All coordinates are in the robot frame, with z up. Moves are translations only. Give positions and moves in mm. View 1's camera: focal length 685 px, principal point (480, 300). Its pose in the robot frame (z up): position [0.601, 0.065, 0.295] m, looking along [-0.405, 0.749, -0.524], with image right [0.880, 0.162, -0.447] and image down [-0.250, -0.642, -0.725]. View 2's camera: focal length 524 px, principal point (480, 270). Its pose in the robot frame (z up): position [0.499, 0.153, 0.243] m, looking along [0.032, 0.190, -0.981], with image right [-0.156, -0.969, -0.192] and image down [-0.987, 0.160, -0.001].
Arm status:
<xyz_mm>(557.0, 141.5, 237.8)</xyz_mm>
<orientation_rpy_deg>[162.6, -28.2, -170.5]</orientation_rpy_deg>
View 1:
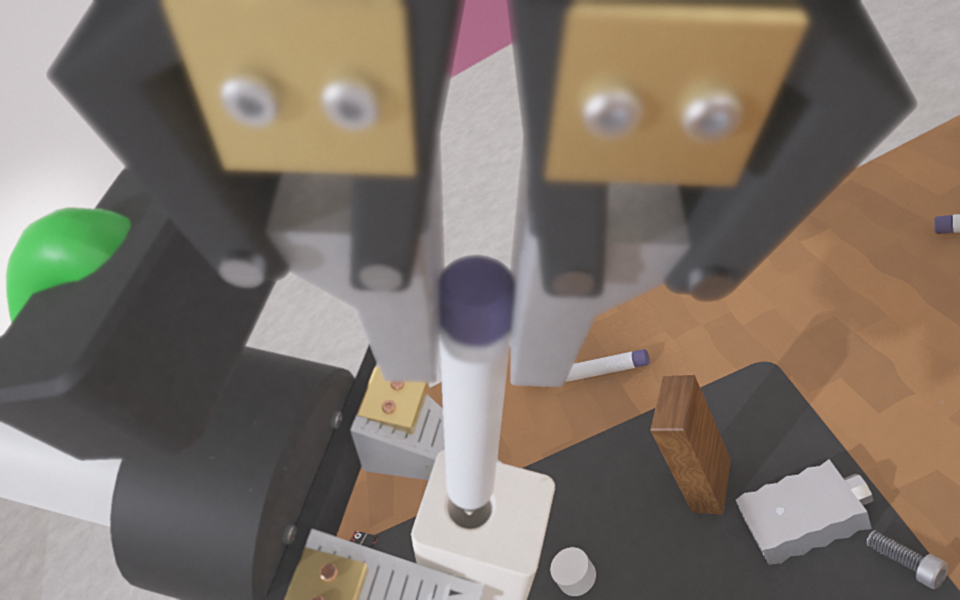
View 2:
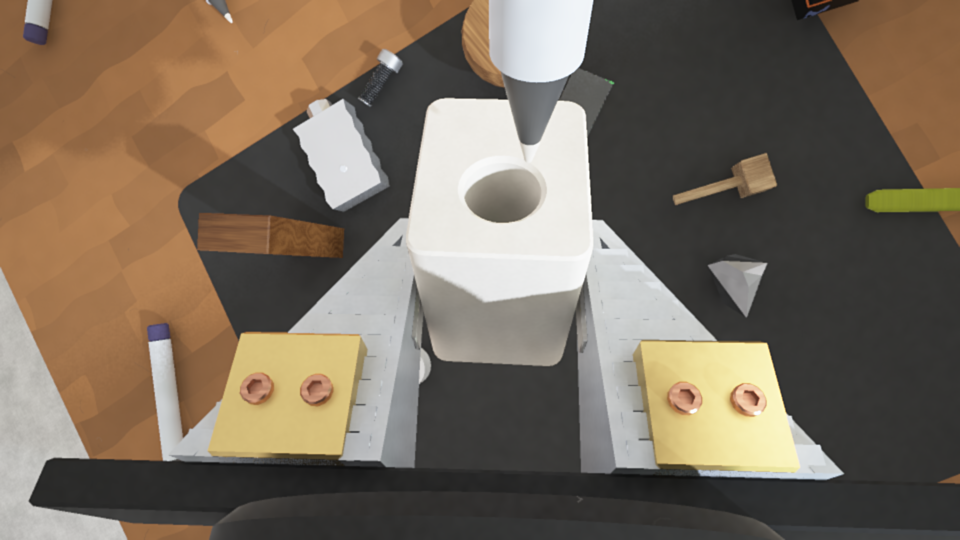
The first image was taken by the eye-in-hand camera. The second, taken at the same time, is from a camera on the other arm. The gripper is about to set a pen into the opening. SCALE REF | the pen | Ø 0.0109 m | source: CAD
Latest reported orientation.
[162.6, -28.2, -170.5]
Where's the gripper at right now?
(557.0, 141.5, 237.8)
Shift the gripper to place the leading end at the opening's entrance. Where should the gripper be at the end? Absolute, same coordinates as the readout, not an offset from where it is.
(554.3, 146.3, 234.2)
